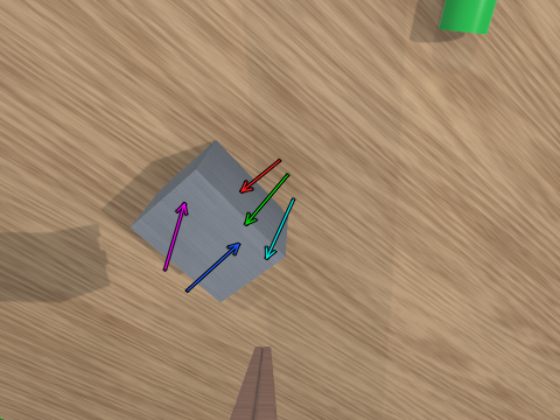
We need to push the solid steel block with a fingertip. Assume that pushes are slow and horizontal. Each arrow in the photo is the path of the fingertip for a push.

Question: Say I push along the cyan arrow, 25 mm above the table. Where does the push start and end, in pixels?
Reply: From (293, 199) to (266, 257)

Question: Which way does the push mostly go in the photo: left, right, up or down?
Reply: down

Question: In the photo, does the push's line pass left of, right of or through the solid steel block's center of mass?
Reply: Right of it

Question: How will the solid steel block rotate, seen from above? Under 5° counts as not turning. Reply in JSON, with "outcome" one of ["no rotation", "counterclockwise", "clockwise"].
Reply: {"outcome": "clockwise"}
